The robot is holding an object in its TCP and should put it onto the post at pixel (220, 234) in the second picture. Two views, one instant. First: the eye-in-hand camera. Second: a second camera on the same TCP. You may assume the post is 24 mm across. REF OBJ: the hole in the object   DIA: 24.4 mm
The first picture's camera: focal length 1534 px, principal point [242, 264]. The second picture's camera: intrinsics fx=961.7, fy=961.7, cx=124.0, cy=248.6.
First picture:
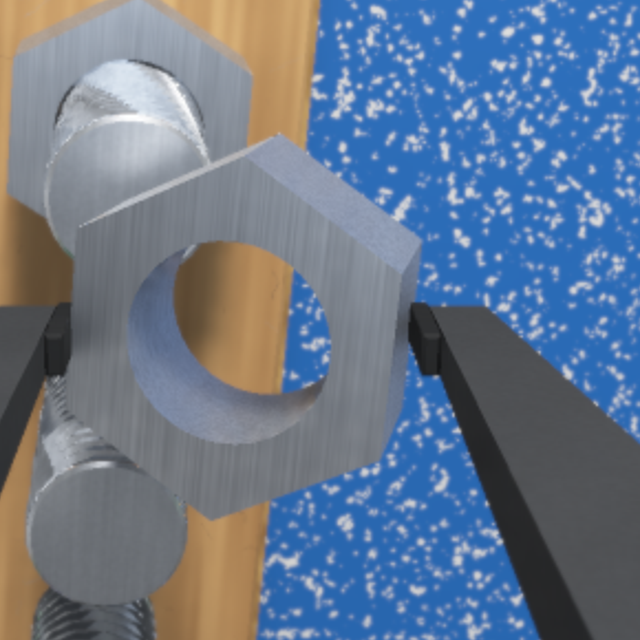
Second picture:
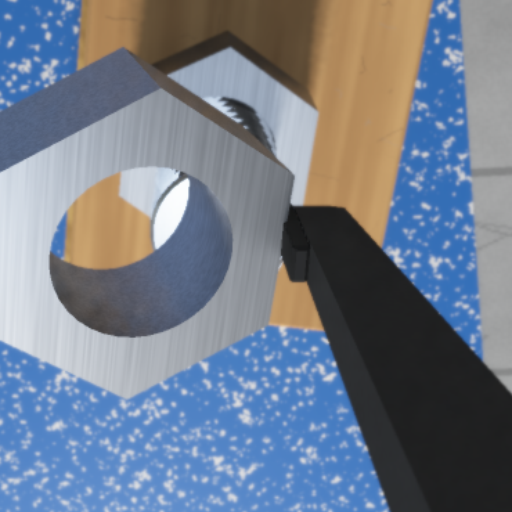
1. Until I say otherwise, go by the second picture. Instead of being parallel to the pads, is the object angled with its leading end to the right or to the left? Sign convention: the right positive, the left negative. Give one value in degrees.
-13

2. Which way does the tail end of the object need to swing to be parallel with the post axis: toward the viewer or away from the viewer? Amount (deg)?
toward, 3°

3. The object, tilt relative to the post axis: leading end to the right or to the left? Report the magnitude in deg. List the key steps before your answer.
Leading end at [109, 195]
20 mm back along its center line: [141, 254]
If it were straight, that would be at [95, 246]
The difference has a component of 46.6 px to the right
At about 7.75 px/mm, that's 46.6 / 7.75 = 6.0 mm
Its tail end leans asin(6.0 / 20) = 17° that way, so its leading end points to the left
So: left, 17°

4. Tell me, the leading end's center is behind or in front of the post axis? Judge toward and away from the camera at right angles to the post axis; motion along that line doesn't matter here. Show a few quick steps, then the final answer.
The second picture: leading end at [109, 195], post at [220, 234]
The first picture: leading end at [264, 303], post at [130, 200]
Let g be the gap along the axis, d the offset away from the second picture's camera, and s the offset to the right in the second picture
s ≈ -17.7 mm
In the second picture it looks -6.5 mm out along the axis: 0.36 g + 0.92 d + 0.14 s = -6.5
In the first picture it looks 13.4 mm out along the axis: 0.24 g - 0.97 d - 0.06 s = 13.4
Solving: g = 13.1 mm, d = -9.5 mm
So: in front
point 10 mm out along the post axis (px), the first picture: [130, 218]
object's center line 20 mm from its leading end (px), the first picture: [227, 343]
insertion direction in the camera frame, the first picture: [-0.07, -0.28, 0.96]
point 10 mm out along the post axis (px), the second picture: [221, 257]
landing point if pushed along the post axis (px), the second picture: [116, 168]
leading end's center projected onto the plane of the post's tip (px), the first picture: [256, 274]
